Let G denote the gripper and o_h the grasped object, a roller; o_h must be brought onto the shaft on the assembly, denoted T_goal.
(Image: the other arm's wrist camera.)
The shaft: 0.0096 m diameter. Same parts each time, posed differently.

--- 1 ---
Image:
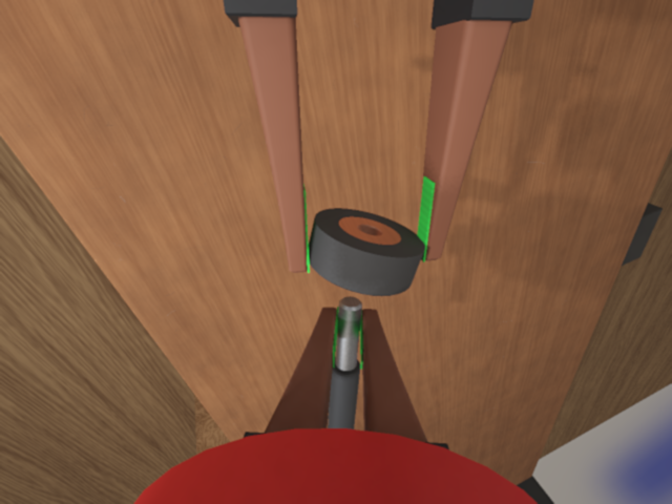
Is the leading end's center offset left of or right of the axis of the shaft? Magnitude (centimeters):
0.2 cm right

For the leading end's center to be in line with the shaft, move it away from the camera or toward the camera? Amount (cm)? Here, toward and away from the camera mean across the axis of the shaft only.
0.3 cm toward

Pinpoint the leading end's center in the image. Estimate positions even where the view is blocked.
(358, 266)

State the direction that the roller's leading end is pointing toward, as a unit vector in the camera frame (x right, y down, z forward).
[-0.23, 0.88, 0.41]

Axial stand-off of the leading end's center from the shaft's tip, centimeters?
1.5 cm

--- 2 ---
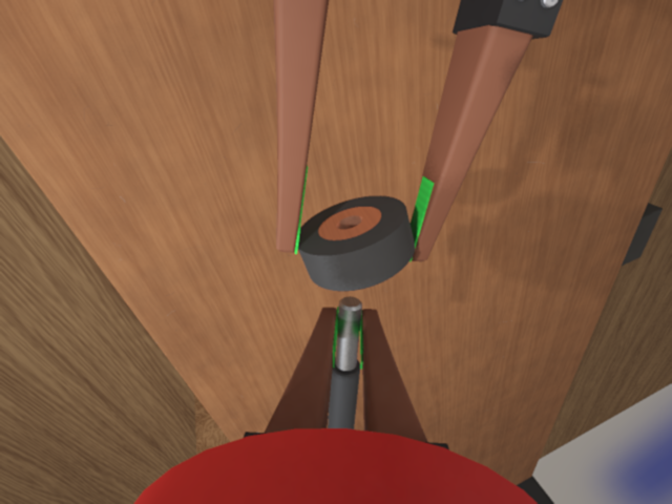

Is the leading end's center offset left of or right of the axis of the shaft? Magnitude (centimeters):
0.2 cm right

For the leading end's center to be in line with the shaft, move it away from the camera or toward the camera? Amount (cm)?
0.4 cm toward

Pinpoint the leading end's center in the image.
(360, 257)

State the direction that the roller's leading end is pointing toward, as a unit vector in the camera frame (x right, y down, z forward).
[0.29, 0.82, 0.49]

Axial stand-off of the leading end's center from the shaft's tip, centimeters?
1.9 cm
